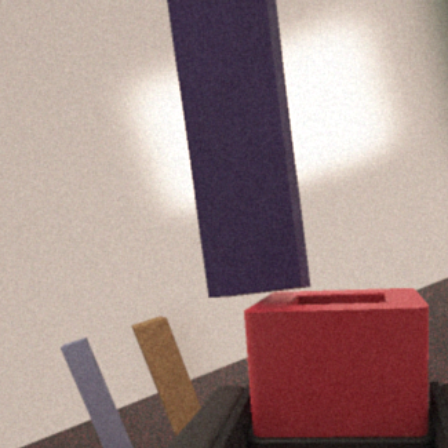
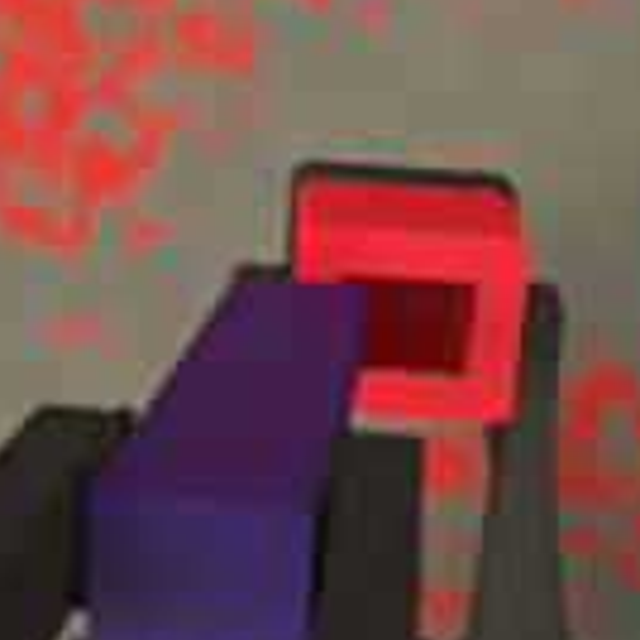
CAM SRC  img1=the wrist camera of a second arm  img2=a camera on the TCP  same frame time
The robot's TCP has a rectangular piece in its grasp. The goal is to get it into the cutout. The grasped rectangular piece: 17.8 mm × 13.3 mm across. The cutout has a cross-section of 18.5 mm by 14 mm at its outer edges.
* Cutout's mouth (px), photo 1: x=338, y=298
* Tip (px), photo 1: x=262, y=292
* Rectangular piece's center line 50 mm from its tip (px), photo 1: x=229, y=33
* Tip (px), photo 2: x=298, y=326
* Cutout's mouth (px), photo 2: x=407, y=326
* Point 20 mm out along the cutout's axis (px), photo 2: x=416, y=384
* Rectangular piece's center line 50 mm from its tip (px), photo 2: x=251, y=444
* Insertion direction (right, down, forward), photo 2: [-0.06, -0.37, 0.93]
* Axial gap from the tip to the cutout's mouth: 1.7 mm
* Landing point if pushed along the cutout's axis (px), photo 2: x=298, y=321
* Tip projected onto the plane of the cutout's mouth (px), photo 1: x=263, y=300
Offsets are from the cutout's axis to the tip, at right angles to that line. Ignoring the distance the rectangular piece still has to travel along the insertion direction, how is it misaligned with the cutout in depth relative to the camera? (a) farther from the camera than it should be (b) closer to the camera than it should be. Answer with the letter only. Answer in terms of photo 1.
a
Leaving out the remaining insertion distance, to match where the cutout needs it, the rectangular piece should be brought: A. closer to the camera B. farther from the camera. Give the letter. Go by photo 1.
A
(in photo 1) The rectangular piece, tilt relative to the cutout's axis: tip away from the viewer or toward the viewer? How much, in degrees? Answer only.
Toward, 7.7 deg
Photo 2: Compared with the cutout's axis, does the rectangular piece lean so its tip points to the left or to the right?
Right
